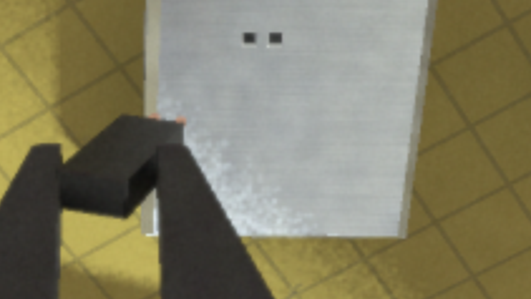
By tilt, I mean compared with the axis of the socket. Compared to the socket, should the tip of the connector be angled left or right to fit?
Left.
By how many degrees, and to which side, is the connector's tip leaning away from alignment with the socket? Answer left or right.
15 degrees, right
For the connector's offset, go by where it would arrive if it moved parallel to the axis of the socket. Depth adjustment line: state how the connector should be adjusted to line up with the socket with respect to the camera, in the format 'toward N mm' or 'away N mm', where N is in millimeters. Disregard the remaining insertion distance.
toward 5 mm
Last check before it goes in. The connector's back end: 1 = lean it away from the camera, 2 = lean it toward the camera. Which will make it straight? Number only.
1
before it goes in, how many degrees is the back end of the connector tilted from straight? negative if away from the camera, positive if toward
+19°
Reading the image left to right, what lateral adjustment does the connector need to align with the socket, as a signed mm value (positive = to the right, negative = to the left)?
+14 mm
